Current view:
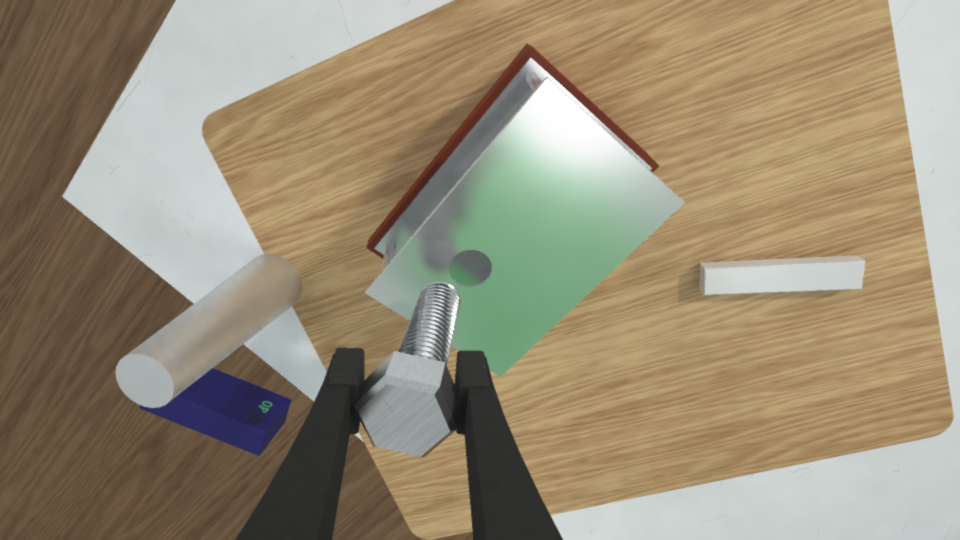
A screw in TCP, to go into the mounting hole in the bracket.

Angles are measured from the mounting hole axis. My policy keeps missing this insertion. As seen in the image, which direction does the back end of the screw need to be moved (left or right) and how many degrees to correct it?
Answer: Right, 8 degrees
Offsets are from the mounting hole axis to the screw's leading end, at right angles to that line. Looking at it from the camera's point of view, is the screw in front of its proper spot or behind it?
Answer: behind
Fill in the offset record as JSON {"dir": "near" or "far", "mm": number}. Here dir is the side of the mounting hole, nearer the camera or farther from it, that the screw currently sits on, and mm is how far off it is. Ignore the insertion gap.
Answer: {"dir": "far", "mm": 3.2}
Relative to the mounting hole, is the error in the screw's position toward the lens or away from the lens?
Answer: Away from the lens
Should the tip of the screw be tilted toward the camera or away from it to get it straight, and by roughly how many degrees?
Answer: Toward the camera, 5°
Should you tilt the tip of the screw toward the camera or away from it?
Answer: toward
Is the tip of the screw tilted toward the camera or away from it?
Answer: away
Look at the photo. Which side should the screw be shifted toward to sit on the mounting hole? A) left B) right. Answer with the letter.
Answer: B
